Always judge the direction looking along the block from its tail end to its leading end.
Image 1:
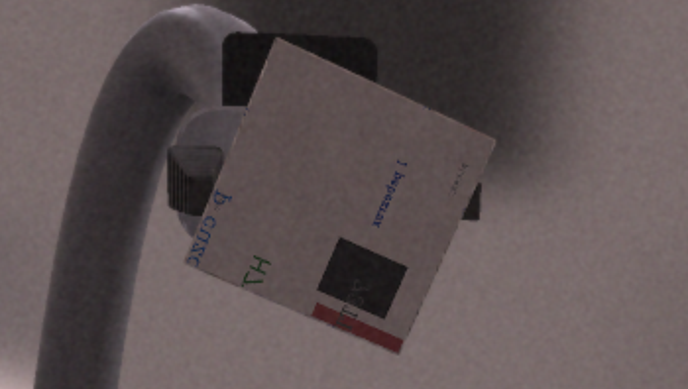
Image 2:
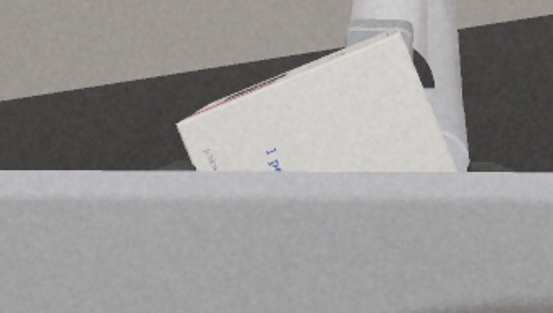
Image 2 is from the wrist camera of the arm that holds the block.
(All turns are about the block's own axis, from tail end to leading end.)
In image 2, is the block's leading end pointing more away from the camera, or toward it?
away

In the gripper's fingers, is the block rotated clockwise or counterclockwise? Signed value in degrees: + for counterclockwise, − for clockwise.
+23
